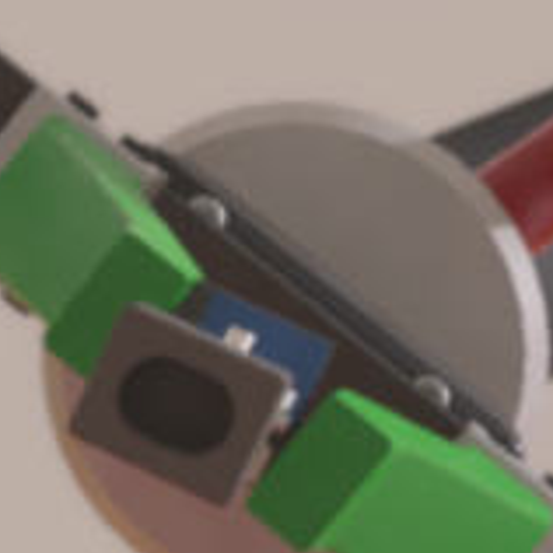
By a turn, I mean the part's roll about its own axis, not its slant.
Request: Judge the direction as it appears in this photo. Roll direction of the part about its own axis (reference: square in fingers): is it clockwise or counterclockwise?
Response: Counterclockwise
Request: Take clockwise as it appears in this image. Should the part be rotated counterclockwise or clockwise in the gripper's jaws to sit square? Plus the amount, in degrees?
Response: Clockwise, 13°
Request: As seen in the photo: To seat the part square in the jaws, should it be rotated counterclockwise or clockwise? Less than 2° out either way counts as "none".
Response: Clockwise
